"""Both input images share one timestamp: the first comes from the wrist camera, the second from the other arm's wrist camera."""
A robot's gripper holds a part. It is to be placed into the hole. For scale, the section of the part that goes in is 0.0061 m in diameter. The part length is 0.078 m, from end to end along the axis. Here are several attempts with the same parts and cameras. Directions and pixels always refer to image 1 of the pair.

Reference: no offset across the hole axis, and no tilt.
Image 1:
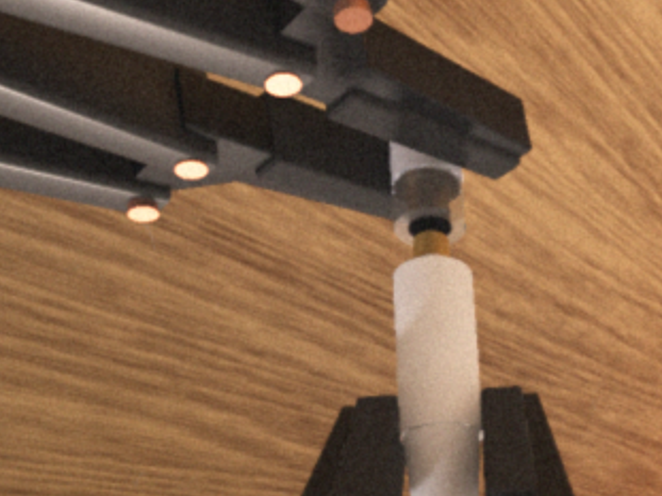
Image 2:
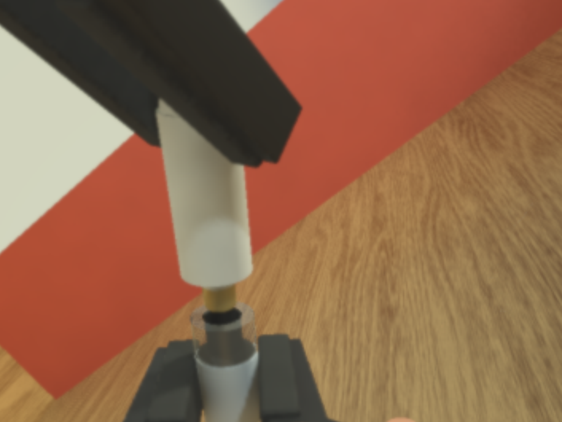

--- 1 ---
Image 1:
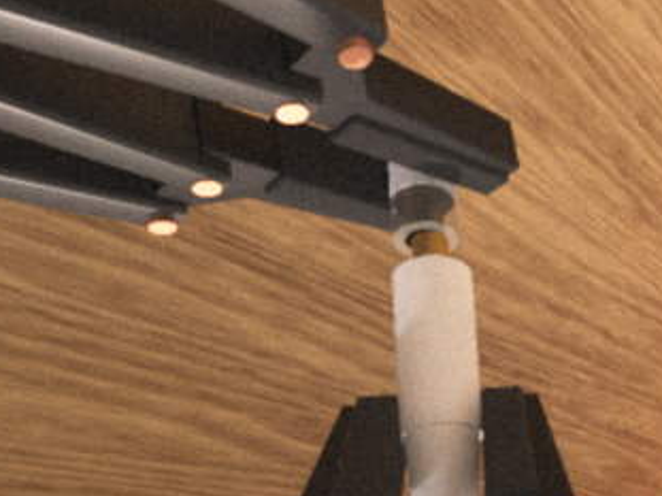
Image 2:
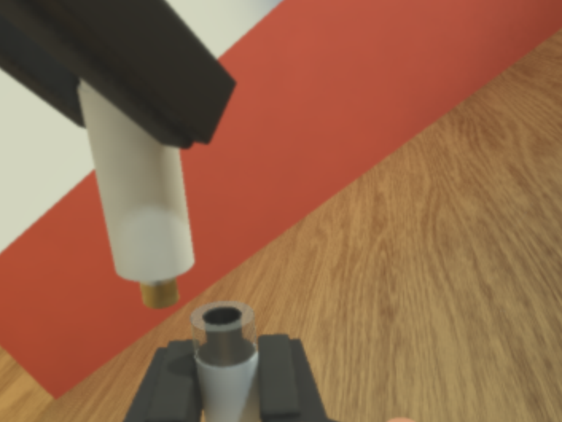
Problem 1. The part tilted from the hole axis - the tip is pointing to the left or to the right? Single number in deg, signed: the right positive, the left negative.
0
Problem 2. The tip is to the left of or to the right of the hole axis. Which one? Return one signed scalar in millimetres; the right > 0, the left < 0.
+0.8
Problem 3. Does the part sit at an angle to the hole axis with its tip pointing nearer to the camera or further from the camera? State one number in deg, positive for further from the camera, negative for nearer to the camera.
0

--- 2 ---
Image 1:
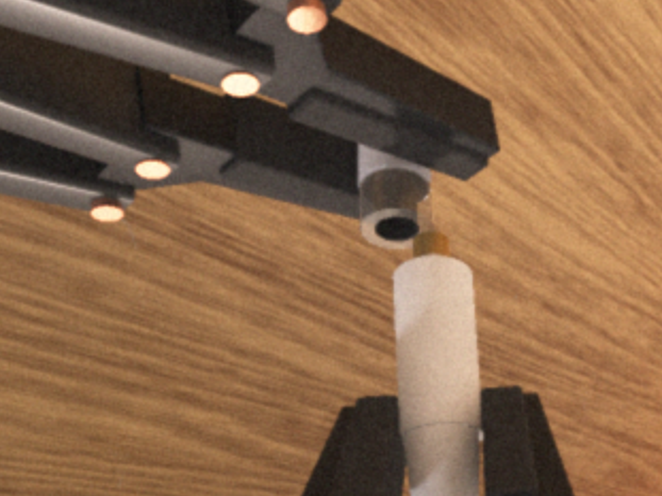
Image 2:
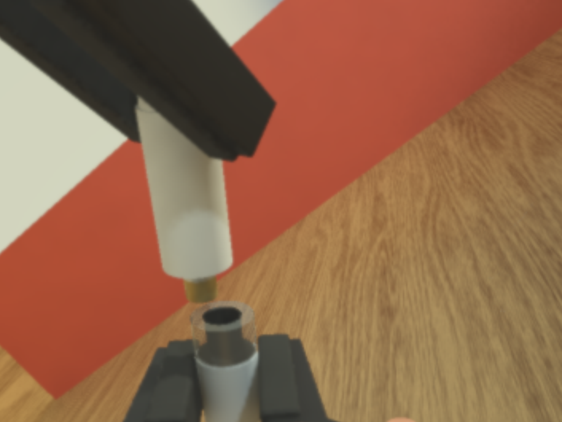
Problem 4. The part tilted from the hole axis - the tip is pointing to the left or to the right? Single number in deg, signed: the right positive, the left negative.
0
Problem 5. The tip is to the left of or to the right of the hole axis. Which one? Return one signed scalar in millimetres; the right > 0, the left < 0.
+5.5
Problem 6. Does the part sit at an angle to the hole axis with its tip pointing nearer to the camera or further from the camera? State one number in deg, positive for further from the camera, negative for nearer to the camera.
0

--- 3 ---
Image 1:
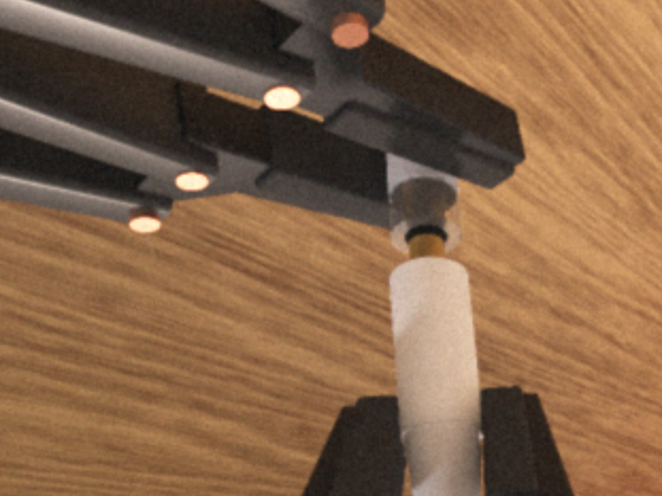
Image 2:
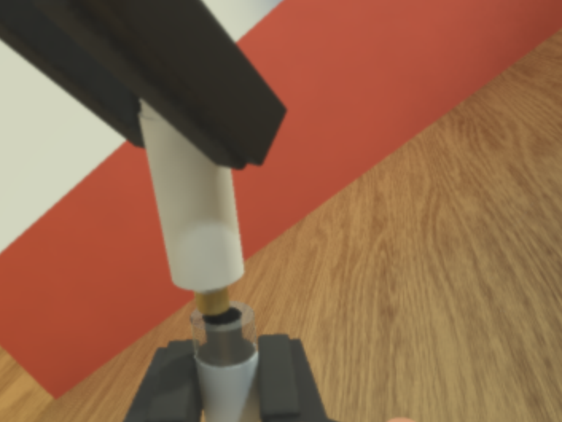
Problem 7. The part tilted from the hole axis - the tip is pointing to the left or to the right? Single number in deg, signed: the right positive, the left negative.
-1
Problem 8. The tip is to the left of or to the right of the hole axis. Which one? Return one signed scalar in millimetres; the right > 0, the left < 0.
-0.1
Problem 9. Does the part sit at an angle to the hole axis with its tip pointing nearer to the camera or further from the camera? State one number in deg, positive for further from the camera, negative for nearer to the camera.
+2
